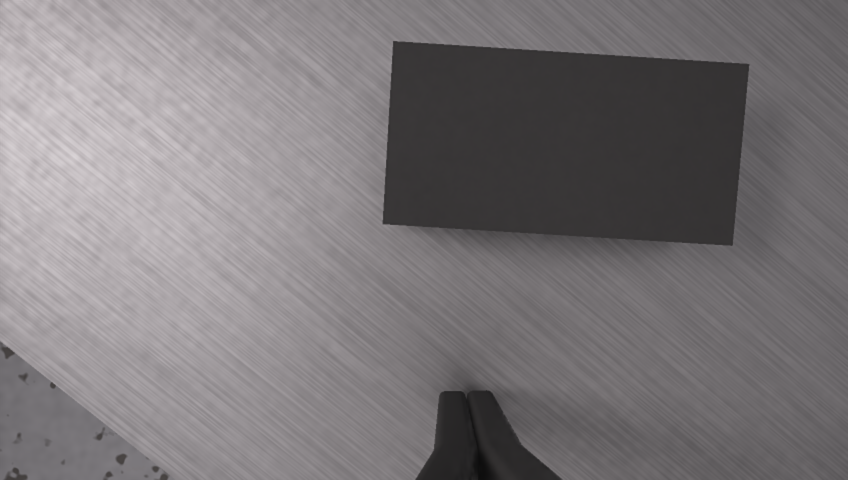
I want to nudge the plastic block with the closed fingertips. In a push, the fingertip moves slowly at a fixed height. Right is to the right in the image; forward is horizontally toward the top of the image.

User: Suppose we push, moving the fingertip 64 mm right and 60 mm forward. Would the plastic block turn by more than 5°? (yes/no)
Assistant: yes
